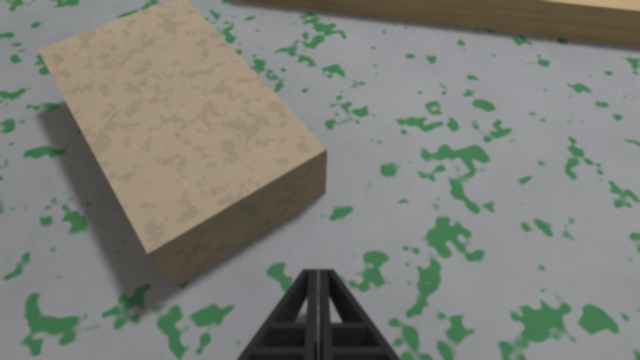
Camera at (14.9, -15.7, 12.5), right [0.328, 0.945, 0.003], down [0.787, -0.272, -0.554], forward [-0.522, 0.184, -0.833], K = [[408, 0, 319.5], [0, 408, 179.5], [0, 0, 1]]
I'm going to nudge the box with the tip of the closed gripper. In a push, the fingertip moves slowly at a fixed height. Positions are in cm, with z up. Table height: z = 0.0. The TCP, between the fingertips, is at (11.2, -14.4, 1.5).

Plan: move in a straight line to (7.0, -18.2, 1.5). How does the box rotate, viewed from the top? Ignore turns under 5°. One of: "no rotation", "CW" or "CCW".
CW
